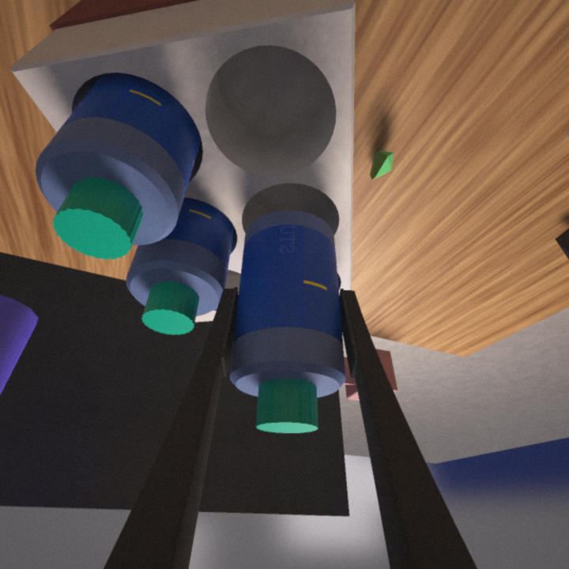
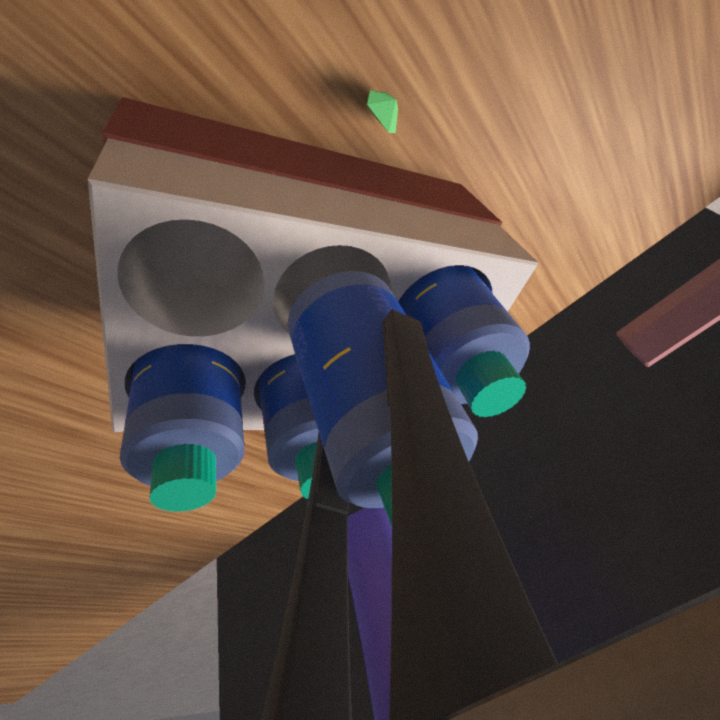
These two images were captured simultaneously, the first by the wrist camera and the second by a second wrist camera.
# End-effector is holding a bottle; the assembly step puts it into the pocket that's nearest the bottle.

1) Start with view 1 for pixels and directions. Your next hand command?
Swing the bottle's rear end 4° toward the viewer, pivoting on its leading end. Then slide it straight in.
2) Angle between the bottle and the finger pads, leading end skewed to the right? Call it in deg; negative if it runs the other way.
0
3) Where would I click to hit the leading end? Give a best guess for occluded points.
(289, 238)
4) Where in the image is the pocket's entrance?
(290, 223)
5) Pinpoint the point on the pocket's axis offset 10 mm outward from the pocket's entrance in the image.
(290, 241)
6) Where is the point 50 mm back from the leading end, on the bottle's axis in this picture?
(288, 354)
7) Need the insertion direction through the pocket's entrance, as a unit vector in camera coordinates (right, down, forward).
[0.01, -0.80, 0.59]
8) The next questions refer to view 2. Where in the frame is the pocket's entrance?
(333, 299)
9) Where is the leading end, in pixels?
(340, 314)
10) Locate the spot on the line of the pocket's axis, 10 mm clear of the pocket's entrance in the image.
(340, 317)
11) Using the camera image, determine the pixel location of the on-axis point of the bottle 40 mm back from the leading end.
(382, 406)
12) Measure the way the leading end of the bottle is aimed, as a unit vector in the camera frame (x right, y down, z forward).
[-0.31, -0.69, 0.65]
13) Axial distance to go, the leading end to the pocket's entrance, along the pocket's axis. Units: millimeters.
8 mm
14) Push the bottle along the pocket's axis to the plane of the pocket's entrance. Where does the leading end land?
(335, 301)
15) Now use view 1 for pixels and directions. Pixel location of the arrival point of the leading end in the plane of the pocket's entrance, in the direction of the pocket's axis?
(289, 225)
